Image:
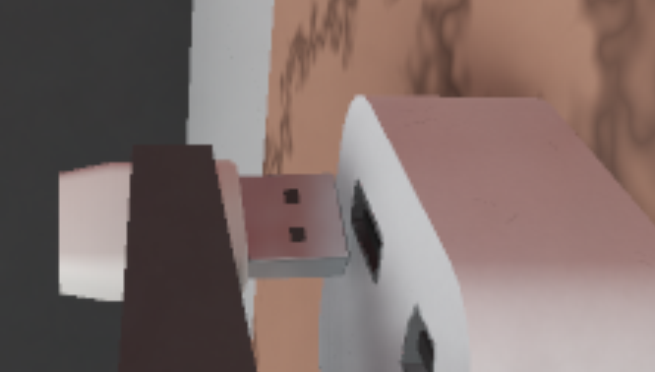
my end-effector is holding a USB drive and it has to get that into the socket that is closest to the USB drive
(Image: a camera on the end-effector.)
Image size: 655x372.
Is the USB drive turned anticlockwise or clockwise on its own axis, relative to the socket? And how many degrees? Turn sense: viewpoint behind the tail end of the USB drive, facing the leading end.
25° clockwise
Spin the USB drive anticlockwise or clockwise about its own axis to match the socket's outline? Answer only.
Anticlockwise
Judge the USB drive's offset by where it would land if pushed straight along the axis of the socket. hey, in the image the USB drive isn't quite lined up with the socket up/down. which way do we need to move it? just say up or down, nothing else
down
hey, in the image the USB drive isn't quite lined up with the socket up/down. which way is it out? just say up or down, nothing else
up
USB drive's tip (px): [339, 223]
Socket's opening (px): [366, 229]
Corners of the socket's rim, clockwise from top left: [357, 184], [381, 241], [375, 278], [352, 219]
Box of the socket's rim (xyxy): [352, 184, 381, 278]
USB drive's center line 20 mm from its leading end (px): [172, 229]
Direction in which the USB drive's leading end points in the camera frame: [1.00, -0.02, 0.07]
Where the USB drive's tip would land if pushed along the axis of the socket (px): [358, 224]
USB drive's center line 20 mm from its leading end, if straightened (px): [172, 222]
